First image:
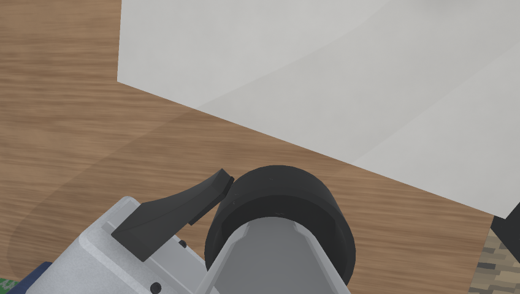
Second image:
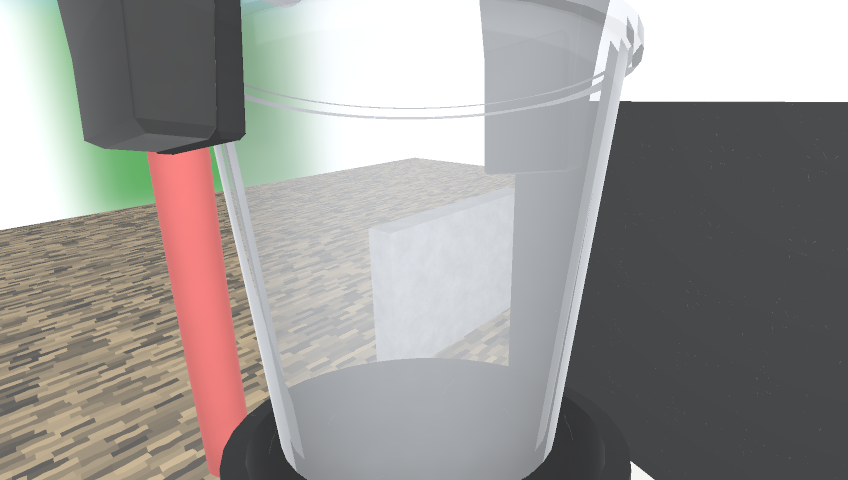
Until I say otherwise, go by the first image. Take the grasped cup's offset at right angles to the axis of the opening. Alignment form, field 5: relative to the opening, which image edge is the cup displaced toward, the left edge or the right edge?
Left edge
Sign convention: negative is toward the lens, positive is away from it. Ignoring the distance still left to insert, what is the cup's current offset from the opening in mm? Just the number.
1.0
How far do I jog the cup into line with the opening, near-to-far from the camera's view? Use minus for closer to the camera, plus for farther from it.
-1.0 mm
